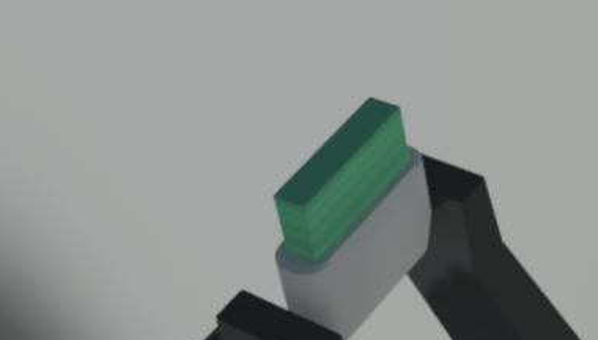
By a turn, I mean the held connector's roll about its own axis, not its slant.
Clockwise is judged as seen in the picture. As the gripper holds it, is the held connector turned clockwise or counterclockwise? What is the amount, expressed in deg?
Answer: 2° counterclockwise

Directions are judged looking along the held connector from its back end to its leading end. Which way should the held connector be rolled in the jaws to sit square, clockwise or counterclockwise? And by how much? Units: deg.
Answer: 2° counterclockwise

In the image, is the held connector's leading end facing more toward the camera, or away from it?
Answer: toward

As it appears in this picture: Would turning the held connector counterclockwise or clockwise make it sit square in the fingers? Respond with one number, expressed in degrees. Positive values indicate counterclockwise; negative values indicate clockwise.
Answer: -2
